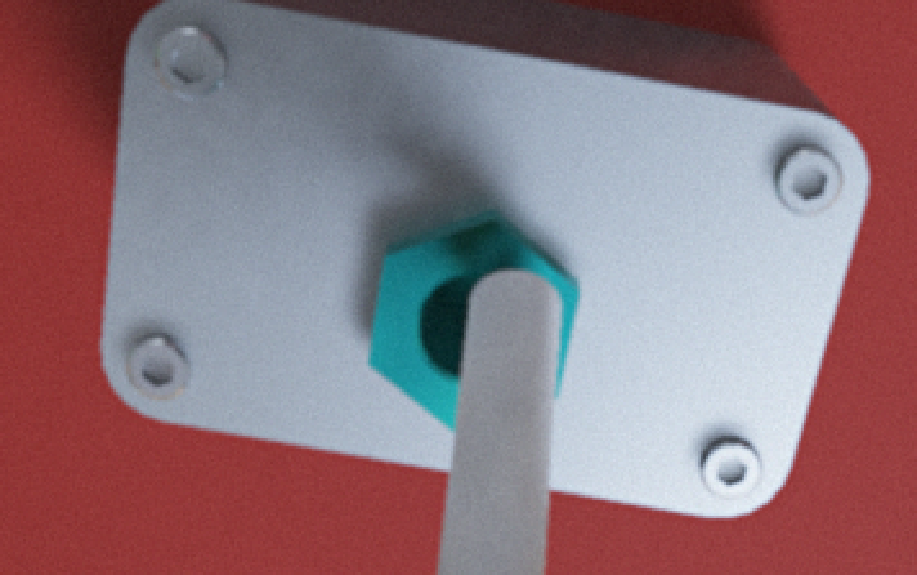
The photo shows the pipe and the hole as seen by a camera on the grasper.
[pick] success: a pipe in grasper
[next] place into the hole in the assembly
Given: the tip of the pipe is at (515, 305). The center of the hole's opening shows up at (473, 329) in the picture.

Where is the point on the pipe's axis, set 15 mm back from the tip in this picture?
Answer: (503, 435)
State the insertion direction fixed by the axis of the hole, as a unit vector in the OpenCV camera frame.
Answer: [0.00, -0.42, 0.91]
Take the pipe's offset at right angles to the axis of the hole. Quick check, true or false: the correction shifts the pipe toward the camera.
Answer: False
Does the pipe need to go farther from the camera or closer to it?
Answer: Farther from the camera, by 3.9 mm.
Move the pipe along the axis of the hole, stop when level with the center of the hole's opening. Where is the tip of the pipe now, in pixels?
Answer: (515, 287)
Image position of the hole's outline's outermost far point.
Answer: (471, 381)
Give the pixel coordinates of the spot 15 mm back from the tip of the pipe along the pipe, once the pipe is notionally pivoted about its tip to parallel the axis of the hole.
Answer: (515, 366)
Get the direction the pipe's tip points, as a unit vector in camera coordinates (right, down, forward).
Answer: [0.06, -0.75, 0.66]
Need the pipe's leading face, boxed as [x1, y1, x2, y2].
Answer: [470, 270, 560, 339]
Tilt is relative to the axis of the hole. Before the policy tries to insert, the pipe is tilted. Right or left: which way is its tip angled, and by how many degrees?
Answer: Right, 3 degrees
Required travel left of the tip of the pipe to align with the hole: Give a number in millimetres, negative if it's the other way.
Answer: +3.6
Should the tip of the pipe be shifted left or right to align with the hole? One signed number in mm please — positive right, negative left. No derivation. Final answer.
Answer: -3.6
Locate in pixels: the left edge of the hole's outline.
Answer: (417, 327)
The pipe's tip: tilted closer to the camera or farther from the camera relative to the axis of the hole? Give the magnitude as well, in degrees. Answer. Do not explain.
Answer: 24° closer
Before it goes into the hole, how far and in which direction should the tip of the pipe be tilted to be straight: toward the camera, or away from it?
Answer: 24° away from the camera
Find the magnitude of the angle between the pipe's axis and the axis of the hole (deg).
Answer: 24
